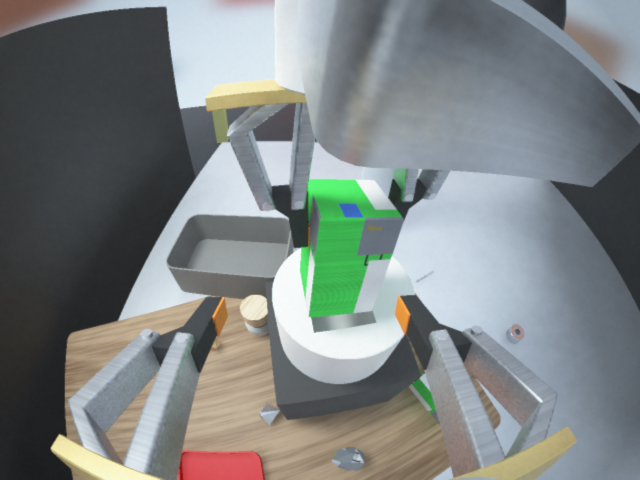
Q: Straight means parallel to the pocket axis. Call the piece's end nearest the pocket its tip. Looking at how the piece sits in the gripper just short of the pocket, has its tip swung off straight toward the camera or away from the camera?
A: Its tip has swung 8° toward the camera.

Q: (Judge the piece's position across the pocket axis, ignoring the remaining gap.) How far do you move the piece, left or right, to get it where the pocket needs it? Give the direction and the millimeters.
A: 5.1 mm right

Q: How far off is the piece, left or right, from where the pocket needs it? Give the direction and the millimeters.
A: 5.1 mm left

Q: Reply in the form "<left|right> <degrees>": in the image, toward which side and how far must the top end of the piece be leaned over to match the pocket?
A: left 2

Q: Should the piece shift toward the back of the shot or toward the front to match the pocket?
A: Toward the back

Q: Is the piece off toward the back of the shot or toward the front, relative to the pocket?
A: Toward the front
